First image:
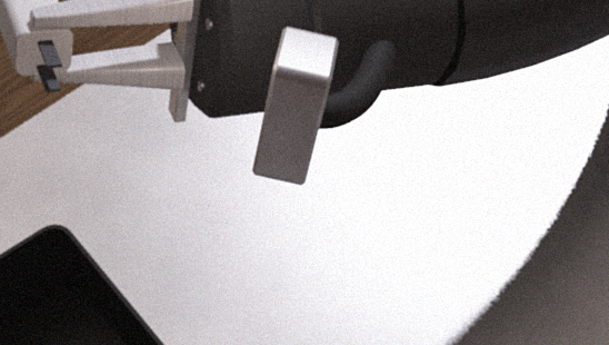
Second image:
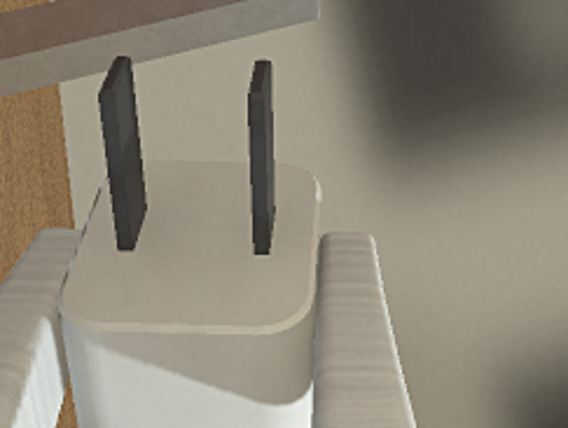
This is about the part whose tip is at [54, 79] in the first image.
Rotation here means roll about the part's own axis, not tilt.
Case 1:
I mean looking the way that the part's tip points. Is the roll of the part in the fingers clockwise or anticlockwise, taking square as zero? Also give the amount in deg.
Anticlockwise, 1°

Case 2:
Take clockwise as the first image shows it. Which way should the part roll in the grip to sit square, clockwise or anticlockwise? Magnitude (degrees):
Anticlockwise, 1°
